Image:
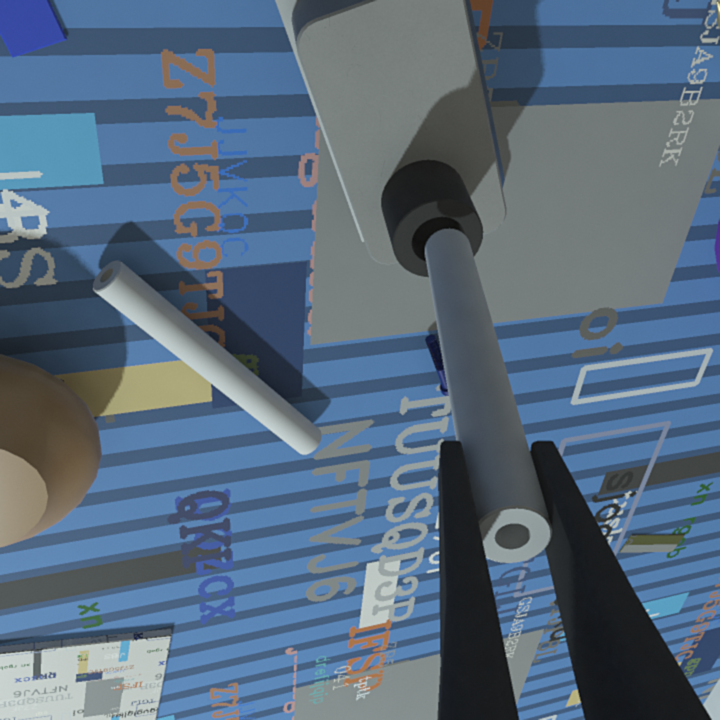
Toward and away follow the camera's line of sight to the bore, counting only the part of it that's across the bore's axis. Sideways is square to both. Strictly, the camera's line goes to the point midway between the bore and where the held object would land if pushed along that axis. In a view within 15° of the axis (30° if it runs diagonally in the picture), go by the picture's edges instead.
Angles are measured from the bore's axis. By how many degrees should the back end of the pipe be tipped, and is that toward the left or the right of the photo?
3°, toward the right.

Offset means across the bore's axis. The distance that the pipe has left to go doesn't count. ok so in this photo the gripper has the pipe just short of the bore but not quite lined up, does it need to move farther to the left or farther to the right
farther to the left

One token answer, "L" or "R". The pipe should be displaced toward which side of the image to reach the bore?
L

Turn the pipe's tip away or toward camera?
toward

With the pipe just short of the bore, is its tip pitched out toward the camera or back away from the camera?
Back away from the camera

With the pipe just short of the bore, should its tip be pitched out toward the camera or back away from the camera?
Out toward the camera

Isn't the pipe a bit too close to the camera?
Yes
